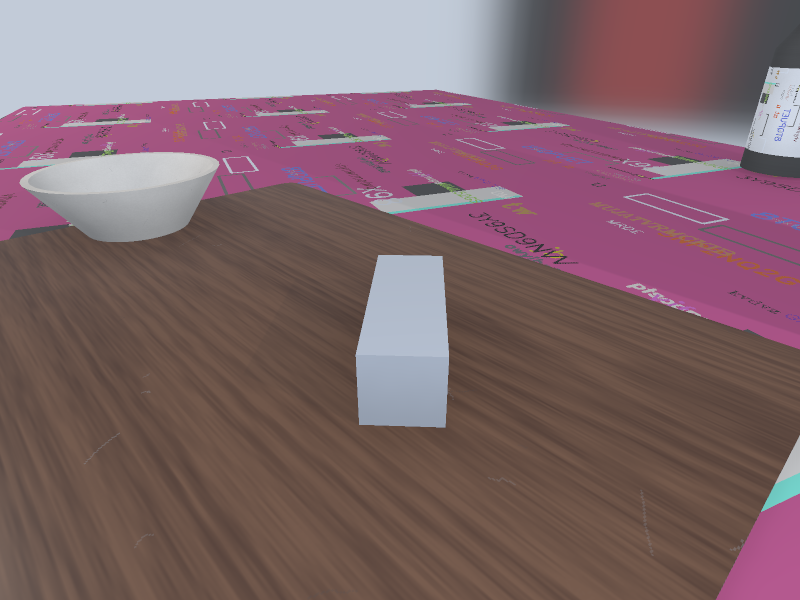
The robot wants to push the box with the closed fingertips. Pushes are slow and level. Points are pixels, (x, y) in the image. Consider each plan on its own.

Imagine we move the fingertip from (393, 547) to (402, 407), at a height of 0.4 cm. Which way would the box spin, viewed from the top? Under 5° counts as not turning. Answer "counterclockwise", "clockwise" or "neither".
neither

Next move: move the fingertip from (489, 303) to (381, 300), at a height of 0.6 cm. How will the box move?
It slides, and turns counterclockwise by about 40° (seen from above).

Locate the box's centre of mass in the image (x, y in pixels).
(406, 328)

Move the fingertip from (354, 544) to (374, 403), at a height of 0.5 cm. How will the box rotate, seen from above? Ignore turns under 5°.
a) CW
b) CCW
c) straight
c

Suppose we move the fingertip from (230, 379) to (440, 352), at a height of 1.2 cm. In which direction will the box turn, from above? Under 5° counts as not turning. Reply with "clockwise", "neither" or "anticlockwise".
anticlockwise

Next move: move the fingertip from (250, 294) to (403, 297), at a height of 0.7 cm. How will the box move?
It slides, and turns clockwise by about 25° (seen from above).
